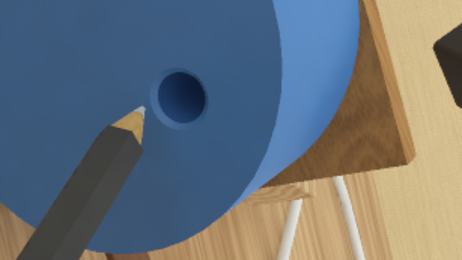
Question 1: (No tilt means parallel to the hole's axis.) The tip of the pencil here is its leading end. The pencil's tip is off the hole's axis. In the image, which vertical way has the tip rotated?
Up

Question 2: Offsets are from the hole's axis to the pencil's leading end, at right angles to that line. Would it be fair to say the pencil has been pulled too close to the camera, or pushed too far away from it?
pushed
